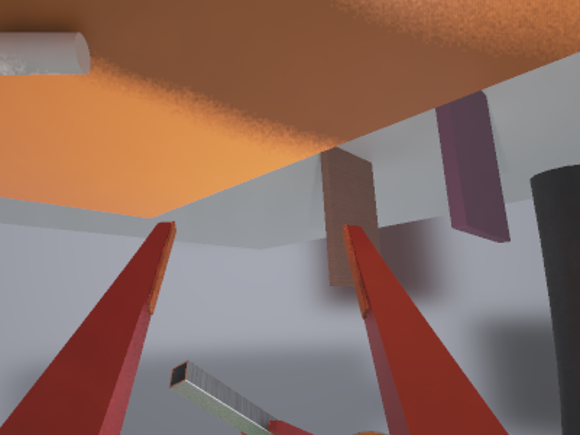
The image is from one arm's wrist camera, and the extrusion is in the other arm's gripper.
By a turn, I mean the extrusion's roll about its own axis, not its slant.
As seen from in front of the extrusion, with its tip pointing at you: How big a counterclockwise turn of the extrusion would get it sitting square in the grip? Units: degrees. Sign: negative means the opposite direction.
-17.4
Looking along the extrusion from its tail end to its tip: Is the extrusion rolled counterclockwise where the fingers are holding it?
No
